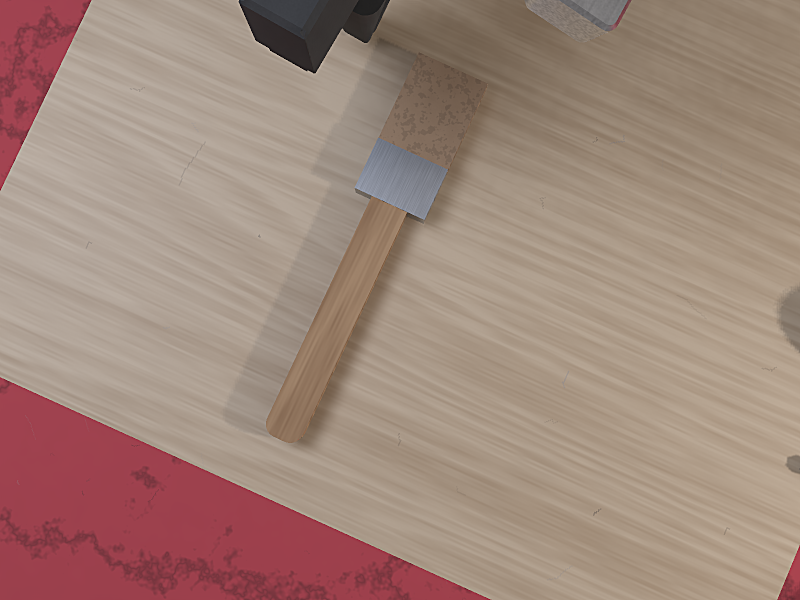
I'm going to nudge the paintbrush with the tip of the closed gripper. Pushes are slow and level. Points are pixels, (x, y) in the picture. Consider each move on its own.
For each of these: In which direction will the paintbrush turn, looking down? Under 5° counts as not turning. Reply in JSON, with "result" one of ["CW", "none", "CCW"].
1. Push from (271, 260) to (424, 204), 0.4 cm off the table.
{"result": "none"}
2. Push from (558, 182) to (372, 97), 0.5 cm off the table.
{"result": "CCW"}
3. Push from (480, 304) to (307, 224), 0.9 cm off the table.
{"result": "CW"}
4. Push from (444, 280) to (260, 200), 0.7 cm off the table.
{"result": "CW"}
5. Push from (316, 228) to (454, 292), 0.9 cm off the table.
{"result": "CCW"}
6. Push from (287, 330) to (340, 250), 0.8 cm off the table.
{"result": "none"}
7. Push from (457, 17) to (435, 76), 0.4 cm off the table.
{"result": "none"}
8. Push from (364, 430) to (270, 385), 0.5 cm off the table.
{"result": "CW"}
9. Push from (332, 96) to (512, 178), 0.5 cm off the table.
{"result": "CW"}
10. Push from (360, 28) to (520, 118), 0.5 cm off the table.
{"result": "CW"}
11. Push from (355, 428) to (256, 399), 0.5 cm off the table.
{"result": "CW"}
